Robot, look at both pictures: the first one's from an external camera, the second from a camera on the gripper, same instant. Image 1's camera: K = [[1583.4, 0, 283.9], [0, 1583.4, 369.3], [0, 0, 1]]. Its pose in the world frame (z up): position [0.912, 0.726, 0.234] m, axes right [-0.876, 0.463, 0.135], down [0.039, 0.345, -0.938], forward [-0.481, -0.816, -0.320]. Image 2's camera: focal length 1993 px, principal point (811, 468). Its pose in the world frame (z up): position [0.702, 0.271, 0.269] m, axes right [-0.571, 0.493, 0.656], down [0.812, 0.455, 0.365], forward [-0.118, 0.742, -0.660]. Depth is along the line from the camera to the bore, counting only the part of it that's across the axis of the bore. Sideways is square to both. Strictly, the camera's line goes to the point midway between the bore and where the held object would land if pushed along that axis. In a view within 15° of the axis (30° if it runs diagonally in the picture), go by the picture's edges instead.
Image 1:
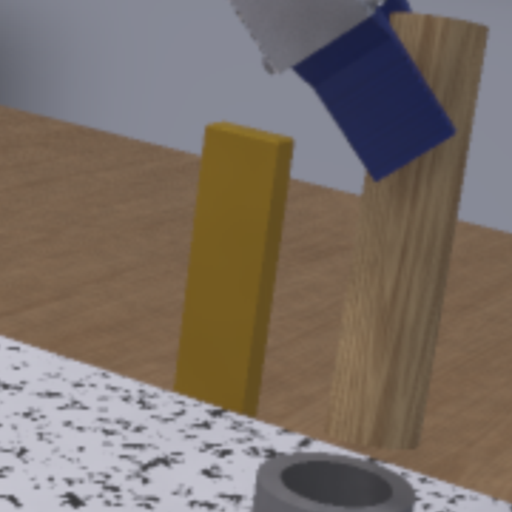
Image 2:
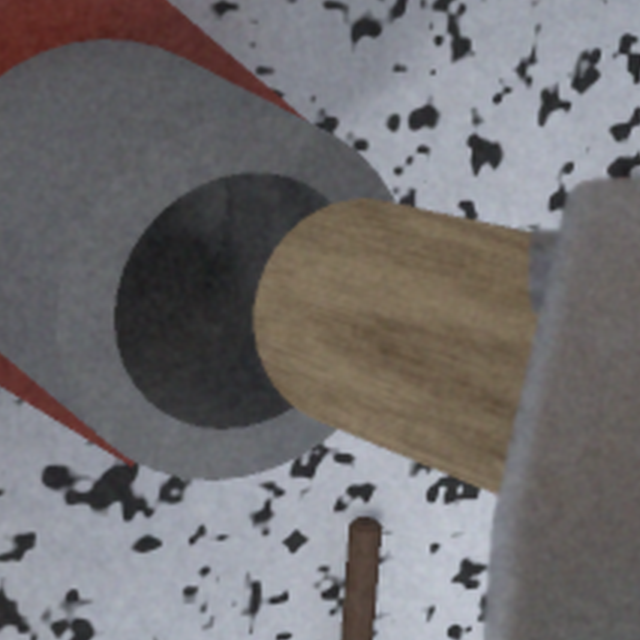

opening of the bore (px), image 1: (336, 483)
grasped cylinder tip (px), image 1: (371, 438)
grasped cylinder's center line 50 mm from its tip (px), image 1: (402, 251)
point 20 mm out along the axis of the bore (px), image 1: (347, 414)
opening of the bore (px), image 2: (244, 303)
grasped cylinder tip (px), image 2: (363, 314)
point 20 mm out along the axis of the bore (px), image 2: (332, 361)
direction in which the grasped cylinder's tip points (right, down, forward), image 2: [-0.63, -0.20, 0.75]
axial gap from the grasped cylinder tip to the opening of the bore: 14.2 mm
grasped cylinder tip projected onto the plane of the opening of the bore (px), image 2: (300, 275)
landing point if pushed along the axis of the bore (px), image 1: (363, 487)

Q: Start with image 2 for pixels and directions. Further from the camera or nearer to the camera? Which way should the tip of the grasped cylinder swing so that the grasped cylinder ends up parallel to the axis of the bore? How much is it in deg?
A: nearer, 9 degrees

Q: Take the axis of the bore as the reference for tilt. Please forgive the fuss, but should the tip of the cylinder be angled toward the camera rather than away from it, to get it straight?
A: Yes

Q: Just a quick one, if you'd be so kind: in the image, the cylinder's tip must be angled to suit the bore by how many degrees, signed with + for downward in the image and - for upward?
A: -7°

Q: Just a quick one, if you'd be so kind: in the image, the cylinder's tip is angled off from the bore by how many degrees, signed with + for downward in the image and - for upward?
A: +7°

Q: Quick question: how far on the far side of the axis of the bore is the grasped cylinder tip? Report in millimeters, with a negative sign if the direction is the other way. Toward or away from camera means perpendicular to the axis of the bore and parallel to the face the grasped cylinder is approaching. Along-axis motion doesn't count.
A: 4.1

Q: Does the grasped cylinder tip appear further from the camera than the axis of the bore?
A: yes
